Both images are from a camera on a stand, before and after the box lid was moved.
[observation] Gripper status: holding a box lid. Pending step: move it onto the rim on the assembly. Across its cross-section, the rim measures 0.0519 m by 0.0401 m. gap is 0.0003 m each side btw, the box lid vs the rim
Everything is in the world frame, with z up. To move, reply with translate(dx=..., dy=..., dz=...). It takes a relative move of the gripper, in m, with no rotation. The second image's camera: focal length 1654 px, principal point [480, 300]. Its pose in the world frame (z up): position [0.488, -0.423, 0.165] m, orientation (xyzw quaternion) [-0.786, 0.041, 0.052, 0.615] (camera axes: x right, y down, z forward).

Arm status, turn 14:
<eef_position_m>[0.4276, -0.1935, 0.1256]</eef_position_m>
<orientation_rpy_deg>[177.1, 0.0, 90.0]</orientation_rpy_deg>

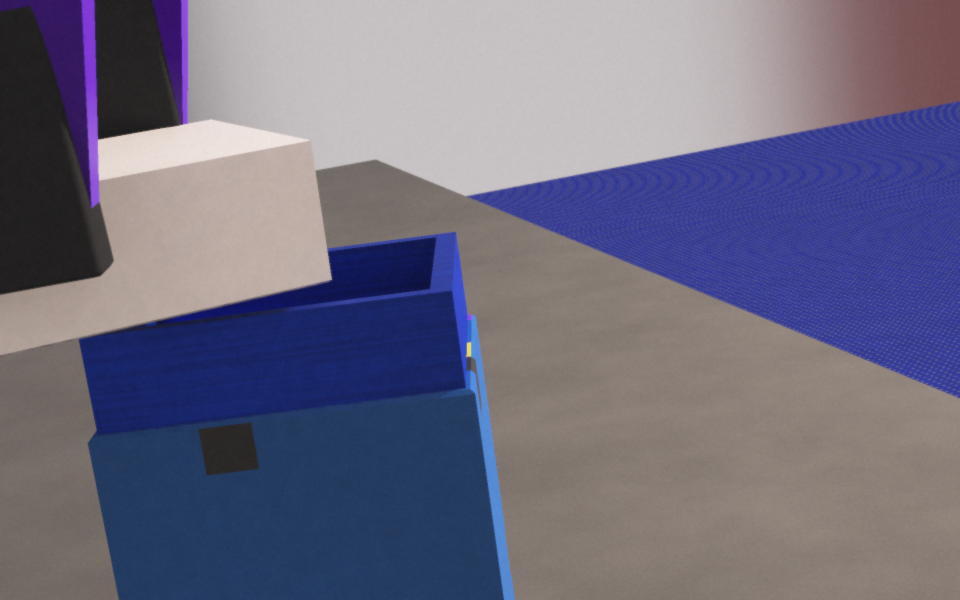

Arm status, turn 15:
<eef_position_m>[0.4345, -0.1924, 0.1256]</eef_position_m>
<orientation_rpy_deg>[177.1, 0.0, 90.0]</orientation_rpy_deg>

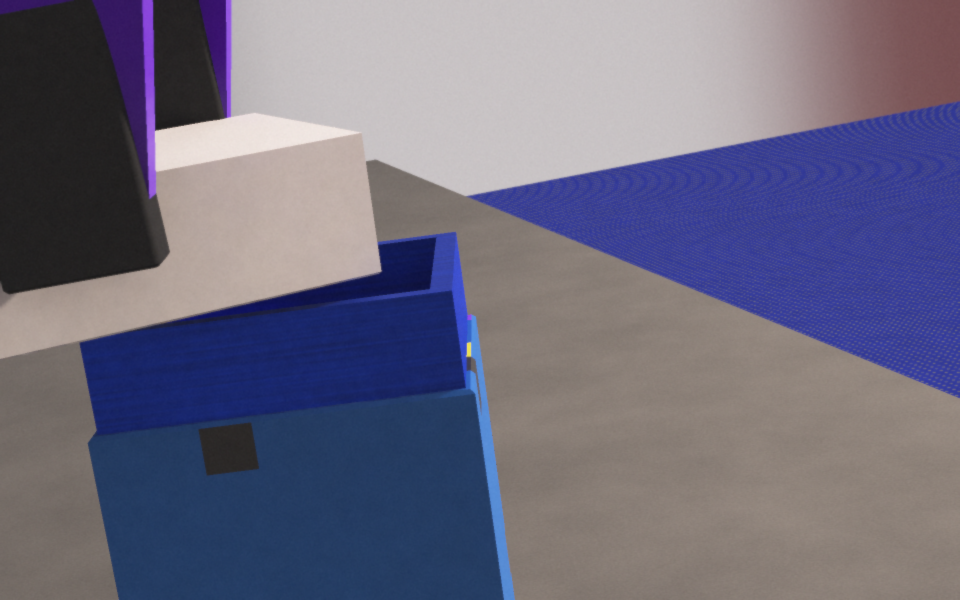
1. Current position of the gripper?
[0.4345, -0.1924, 0.1256]
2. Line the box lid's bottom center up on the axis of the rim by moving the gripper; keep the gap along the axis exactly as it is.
translate(dx=0.0186, dy=0.0093, dz=0.0000)
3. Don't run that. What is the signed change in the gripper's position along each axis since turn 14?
[0.0069, 0.0011, 0.0000]
